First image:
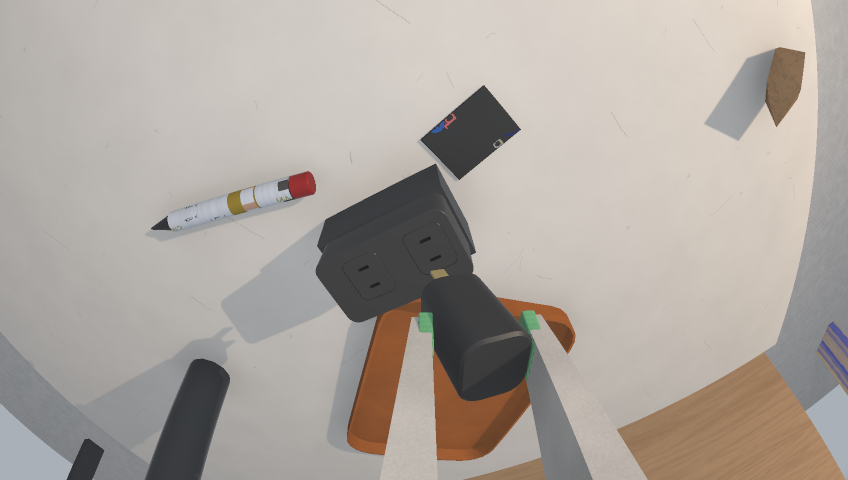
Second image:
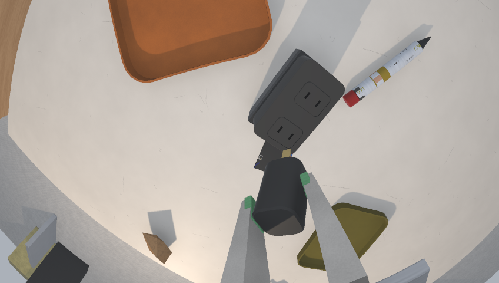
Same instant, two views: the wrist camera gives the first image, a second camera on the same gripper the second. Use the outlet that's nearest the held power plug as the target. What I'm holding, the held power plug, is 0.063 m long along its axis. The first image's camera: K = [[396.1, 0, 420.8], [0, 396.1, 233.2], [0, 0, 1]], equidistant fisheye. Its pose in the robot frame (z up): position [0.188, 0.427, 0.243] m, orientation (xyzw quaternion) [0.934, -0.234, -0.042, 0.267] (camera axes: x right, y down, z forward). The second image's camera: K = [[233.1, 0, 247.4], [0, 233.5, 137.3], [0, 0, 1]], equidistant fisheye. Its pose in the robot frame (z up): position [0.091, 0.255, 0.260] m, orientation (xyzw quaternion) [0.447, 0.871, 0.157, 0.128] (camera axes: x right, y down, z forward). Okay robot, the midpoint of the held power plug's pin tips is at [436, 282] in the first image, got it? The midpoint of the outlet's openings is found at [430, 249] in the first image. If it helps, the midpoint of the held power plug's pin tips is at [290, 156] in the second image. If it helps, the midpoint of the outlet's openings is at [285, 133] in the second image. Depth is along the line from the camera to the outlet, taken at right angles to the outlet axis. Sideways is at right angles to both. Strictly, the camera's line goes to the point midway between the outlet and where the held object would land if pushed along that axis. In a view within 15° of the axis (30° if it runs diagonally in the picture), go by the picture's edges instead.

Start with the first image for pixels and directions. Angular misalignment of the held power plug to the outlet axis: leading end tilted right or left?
Left

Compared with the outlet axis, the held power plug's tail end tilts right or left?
Right

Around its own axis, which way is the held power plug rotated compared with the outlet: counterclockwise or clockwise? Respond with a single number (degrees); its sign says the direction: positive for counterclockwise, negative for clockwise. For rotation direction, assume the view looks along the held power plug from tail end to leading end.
-27

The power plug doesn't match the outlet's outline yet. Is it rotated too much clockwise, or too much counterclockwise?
It's rotated too much clockwise.

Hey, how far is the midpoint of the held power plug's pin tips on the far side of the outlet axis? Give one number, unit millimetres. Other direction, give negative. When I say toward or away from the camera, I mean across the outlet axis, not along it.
-1.7

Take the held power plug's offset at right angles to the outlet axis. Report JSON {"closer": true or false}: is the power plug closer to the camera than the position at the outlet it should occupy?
{"closer": true}

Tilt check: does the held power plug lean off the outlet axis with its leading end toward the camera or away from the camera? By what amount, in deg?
2° away

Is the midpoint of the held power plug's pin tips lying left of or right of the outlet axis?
Right

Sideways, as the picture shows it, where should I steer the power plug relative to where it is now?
Further left
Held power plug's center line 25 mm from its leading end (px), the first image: [456, 311]
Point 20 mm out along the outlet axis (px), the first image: [431, 268]
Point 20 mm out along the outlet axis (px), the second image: [288, 143]
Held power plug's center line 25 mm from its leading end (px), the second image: [286, 178]
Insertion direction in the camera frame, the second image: [0.00, -0.44, 0.90]
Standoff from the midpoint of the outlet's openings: 36.2 mm
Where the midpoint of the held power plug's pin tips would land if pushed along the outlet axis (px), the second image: [284, 135]
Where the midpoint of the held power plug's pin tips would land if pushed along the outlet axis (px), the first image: [434, 246]

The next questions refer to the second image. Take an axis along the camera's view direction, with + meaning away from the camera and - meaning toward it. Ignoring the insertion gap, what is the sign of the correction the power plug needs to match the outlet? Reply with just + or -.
-
